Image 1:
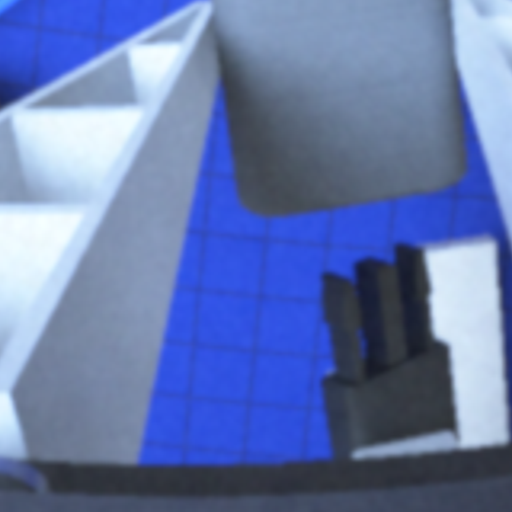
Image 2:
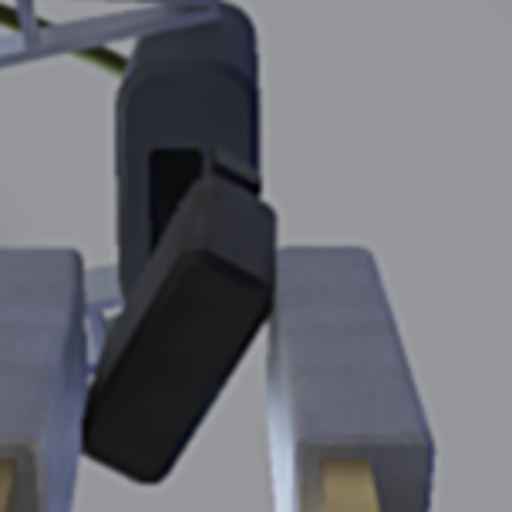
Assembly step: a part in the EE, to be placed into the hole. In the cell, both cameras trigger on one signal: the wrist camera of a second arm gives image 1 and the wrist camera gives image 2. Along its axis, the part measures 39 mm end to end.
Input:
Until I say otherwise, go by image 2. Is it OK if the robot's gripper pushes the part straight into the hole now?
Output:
Not yet. Tilt the part's back end 2° right, pivoting on its leading end. Turn it 29° counterclockwise, as seen from its back end. Shift the part 2.8 mm left and 5.6 mm to the far side. Then slide it straight in.

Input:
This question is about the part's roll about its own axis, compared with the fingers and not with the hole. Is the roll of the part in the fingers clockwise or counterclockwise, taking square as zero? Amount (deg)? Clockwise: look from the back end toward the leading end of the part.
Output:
Clockwise, 29°
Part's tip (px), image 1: x=373, y=261
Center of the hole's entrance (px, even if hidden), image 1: x=334, y=194
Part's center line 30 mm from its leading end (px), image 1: x=394, y=419
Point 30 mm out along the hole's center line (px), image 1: x=356, y=364
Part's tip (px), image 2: x=201, y=221
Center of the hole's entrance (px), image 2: x=176, y=223
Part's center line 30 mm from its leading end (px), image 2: x=179, y=331
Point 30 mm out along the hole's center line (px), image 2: x=163, y=323
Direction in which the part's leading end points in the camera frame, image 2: [0.07, -0.39, 0.92]
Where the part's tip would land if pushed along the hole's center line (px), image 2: x=204, y=182
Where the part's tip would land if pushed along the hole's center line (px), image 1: x=364, y=182

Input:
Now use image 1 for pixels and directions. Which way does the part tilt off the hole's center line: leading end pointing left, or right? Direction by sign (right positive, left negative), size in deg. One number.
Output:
0
